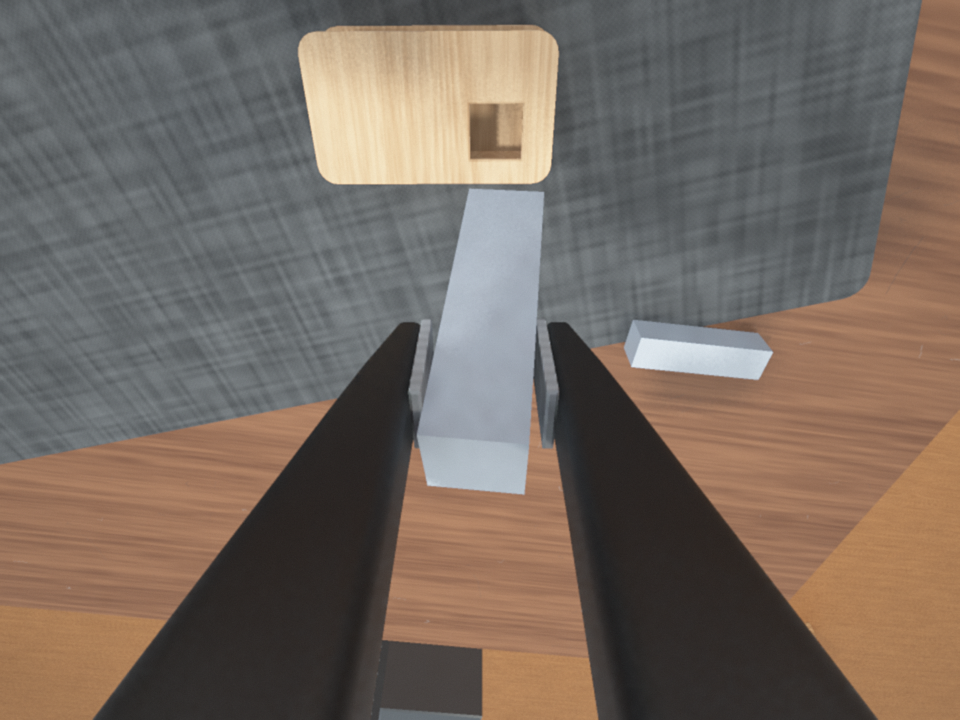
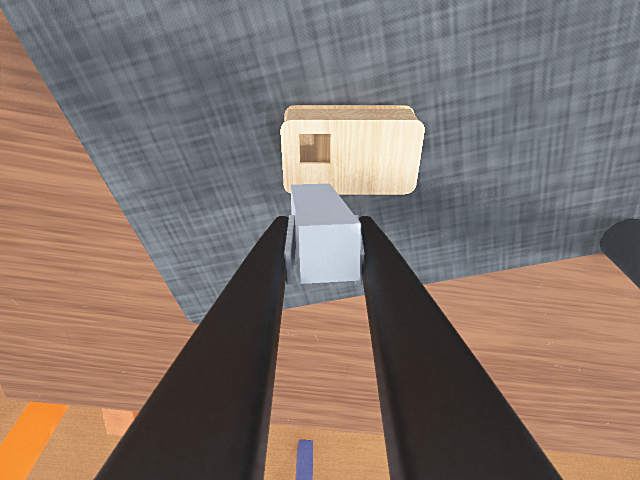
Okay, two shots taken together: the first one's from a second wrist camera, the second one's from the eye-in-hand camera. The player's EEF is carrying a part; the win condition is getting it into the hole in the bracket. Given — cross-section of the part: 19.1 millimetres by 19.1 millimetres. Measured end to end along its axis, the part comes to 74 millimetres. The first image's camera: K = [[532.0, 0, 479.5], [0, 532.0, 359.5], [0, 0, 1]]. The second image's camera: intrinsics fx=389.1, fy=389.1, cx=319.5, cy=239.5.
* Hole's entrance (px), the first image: (495, 132)
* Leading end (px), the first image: (505, 221)
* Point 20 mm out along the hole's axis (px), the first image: (497, 144)
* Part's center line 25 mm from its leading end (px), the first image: (497, 285)
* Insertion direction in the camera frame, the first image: [0.00, -0.57, 0.82]
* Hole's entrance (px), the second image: (314, 149)
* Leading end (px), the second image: (310, 203)
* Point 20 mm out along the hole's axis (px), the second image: (314, 160)
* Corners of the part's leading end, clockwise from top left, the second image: (290, 184), (329, 183), (330, 221), (291, 222)
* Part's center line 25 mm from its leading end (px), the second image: (315, 215)
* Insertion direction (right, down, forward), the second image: [0.00, -0.56, 0.83]
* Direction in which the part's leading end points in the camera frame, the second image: [-0.11, -0.31, 0.95]
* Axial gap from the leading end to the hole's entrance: 85.4 mm
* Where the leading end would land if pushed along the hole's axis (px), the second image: (313, 142)
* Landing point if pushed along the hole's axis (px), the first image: (498, 145)
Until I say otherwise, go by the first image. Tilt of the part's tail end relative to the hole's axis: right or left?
Left
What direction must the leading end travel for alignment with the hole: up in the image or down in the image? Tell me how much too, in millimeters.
4.7 mm up
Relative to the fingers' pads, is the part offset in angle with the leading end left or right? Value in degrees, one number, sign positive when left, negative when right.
-6
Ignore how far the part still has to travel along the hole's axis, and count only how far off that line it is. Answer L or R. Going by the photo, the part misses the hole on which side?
R
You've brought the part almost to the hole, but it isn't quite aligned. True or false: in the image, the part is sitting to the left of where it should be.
False
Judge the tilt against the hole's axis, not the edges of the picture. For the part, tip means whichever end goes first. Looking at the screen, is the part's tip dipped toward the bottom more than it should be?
No
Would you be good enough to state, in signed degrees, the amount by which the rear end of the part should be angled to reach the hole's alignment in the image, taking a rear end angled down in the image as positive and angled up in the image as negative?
-16°
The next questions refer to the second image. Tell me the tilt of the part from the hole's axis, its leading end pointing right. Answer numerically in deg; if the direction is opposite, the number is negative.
-5
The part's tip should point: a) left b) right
b
